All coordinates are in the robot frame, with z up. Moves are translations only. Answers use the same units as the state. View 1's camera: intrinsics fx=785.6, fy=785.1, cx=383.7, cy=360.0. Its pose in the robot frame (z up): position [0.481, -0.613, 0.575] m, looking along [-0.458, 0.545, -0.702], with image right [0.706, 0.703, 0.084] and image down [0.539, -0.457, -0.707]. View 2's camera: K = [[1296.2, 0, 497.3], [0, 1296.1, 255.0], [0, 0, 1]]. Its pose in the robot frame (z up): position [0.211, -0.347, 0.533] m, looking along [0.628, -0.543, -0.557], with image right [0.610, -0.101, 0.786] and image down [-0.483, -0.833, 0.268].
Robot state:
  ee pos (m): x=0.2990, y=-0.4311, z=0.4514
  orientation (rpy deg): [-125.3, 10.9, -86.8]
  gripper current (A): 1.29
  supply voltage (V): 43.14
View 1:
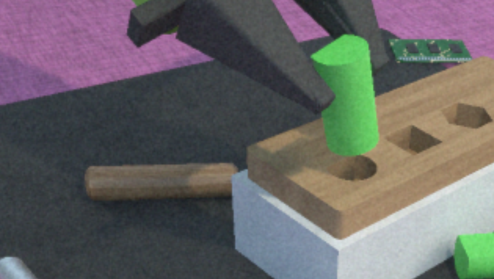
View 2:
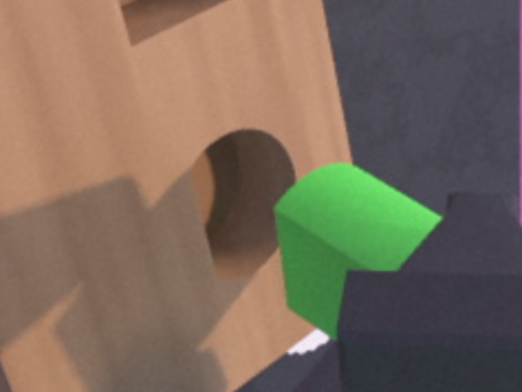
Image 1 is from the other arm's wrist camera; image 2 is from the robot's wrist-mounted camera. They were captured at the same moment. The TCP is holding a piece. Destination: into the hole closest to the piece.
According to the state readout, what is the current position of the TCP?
x=0.2990, y=-0.4311, z=0.4514

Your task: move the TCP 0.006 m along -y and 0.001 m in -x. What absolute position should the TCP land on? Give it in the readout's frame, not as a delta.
x=0.2980, y=-0.4371, z=0.4514
